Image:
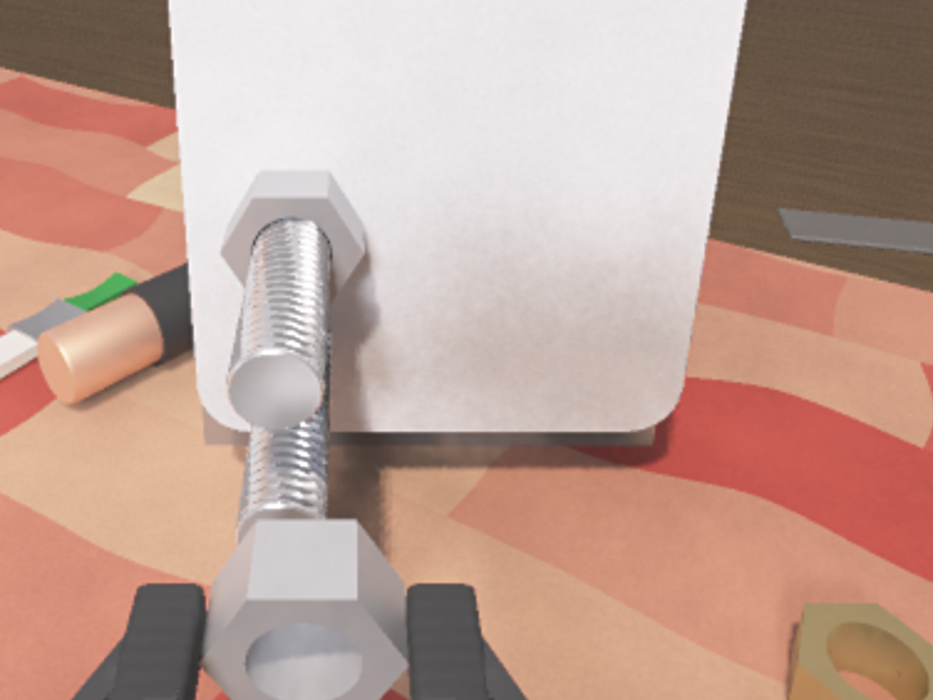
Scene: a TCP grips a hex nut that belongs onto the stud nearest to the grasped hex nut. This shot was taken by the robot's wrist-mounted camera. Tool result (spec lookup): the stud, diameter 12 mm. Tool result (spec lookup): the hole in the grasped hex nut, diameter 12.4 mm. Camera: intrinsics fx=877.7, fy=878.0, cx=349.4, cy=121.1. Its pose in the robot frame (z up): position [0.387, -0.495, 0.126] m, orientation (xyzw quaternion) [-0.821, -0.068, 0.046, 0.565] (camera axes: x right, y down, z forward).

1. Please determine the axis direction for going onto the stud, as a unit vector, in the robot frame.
[-0.16, 0.99, 0.00]
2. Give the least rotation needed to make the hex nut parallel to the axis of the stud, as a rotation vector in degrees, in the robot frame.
[-2, 0, 0]
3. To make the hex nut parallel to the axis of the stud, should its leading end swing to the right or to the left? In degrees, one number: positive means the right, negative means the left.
0
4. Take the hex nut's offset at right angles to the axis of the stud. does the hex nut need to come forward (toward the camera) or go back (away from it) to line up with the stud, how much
back, 4.3 mm
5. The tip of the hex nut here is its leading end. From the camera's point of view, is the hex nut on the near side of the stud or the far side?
The near side.
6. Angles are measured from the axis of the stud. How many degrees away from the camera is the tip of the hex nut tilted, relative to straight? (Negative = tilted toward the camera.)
-2°
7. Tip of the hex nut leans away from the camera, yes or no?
No
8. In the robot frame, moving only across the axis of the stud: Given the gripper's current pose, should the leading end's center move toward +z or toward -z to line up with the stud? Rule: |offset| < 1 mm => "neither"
-z
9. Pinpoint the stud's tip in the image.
(280,540)
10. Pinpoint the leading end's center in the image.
(308,580)
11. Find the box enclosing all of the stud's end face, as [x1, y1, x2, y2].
[235, 505, 325, 573]
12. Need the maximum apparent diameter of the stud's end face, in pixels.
90 px
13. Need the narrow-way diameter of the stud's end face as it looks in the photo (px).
68 px
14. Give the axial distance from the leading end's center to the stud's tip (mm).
9.6 mm
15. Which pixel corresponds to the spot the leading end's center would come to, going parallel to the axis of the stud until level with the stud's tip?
(311,515)
